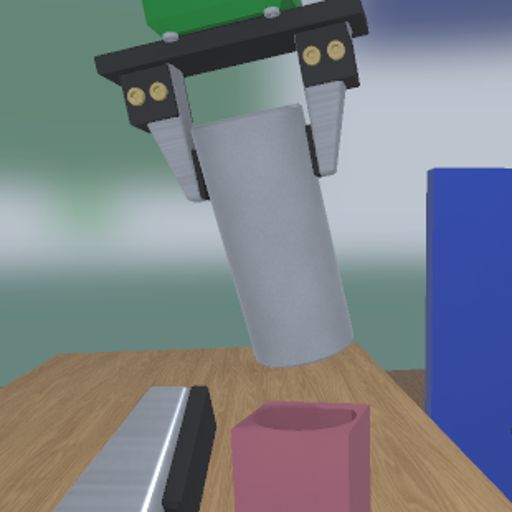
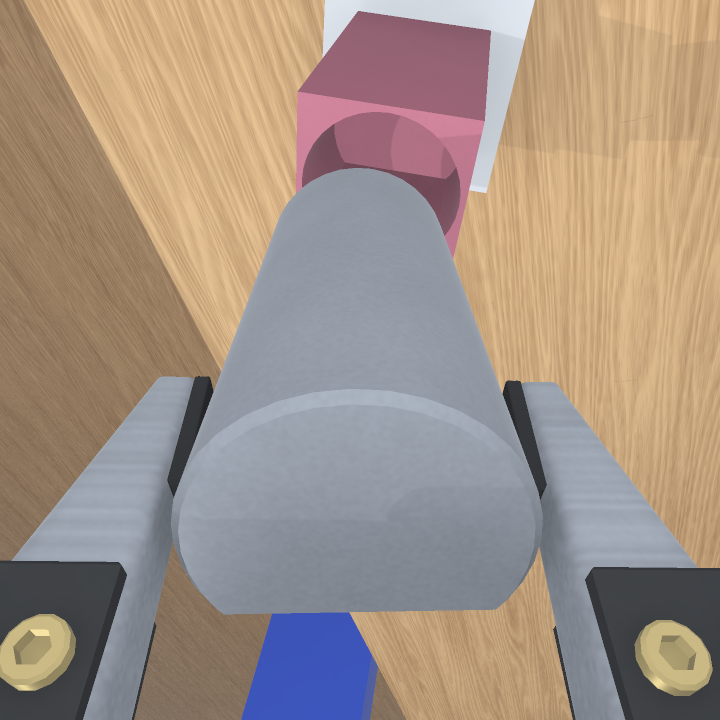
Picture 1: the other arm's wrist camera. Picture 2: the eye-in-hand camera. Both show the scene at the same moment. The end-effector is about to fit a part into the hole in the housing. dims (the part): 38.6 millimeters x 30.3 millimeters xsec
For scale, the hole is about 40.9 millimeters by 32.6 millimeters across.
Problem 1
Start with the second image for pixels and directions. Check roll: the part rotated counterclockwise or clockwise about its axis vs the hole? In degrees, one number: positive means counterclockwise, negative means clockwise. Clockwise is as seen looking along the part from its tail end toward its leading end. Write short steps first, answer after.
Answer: Across its leading end, its midline runs from (278, 256) to (438, 252)
Matched to the hole, that would run from (277, 246) to (437, 262)
So it's rolled about 7° counterclockwise
So: +7
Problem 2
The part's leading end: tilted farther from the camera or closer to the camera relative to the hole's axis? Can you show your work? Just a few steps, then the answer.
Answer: If it were straight, the part would be seen about 34° from end-on
It's seen about 21° from end-on
Its tail end leans 34 - 21 = 13° closer to the camera, so its leading end points farther from the camera
So: farther
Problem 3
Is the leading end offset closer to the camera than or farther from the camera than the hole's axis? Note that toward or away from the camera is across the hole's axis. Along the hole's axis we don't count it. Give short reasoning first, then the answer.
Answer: The second image: leading end at (358, 254), hole at (379, 193)
The first image: leading end at (305, 348), hole at (304, 415)
Let g be the gap along the axis, d the offset away from the second image's camera, and s the offset to the right in the second image
s ≈ -0.2 mm
In the second image it looks 14.0 mm out along the axis: 0.46 g + 0.89 d = 14.0
In the first image it looks 26.0 mm out along the axis: 0.97 g + 0.23 d + 0.12 s = 26.0
Solving: g = 26.3 mm, d = 2.1 mm
So: farther
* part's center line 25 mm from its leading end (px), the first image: (289, 286)
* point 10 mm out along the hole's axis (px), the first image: (304, 390)
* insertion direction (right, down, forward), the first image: [0.01, 0.98, 0.21]
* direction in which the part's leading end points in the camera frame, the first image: [0.20, 0.90, 0.38]
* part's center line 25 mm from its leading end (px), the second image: (358, 301)
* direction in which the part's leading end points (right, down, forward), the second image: [0.00, -0.52, 0.86]
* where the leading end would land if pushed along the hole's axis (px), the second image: (376, 199)
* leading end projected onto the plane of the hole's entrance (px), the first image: (307, 414)
